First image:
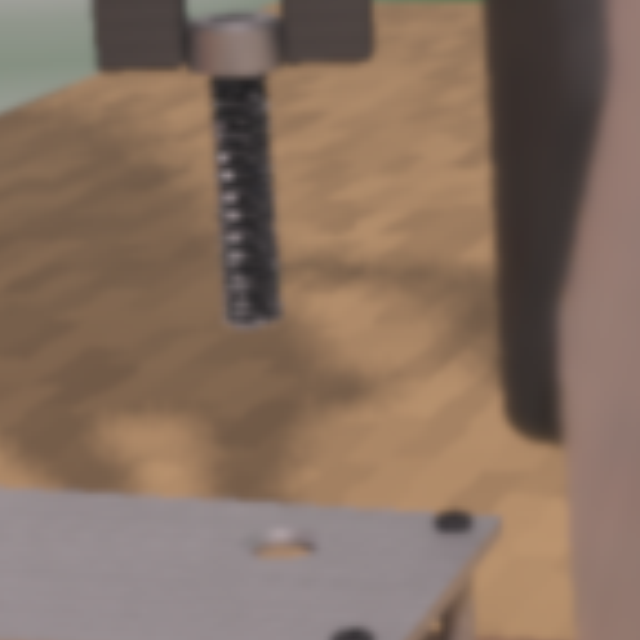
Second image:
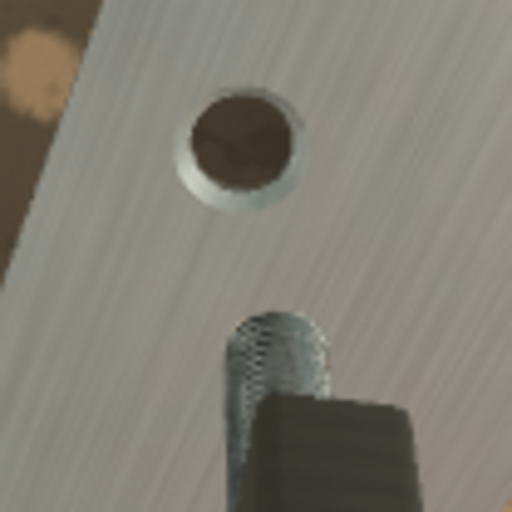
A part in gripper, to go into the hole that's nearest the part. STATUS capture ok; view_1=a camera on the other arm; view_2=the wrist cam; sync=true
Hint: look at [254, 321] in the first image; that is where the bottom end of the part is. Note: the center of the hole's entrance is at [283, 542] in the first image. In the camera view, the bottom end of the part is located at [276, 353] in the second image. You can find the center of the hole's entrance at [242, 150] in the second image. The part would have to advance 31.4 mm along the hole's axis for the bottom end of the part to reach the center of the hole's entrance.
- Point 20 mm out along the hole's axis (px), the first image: [273, 400]
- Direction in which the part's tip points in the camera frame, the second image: [-0.01, -0.65, 0.76]
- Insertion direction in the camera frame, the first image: [0.04, 0.93, 0.35]

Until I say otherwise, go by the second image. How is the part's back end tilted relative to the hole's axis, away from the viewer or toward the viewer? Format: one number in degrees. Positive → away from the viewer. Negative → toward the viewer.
0
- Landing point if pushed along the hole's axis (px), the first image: [269, 549]
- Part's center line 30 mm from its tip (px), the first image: [238, 88]
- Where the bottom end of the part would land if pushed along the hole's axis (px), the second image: [267, 170]
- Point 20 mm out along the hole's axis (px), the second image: [245, 258]

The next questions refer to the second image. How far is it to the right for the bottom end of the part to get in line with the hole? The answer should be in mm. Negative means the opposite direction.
-2.1

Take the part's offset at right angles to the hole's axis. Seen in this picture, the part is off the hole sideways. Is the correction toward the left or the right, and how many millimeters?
Toward the left, 2.1 mm

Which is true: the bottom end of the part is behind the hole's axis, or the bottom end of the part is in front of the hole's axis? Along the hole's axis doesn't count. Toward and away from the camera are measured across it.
Behind

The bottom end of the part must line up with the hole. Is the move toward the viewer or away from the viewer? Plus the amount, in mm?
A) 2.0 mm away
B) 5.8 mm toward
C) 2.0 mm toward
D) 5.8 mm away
C
